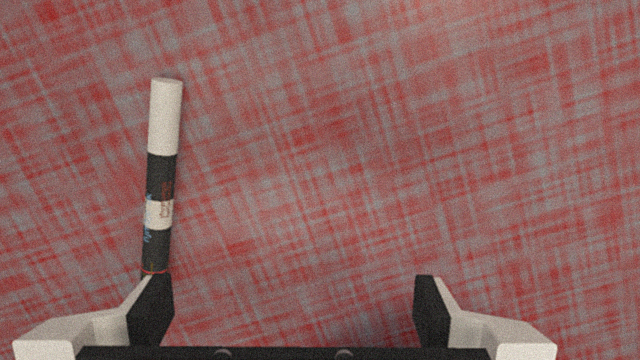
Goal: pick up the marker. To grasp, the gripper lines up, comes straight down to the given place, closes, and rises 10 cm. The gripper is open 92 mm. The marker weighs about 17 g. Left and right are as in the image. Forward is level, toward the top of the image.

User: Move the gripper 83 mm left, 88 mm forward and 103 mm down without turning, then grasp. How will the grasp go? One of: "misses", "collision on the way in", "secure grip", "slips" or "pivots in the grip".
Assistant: misses
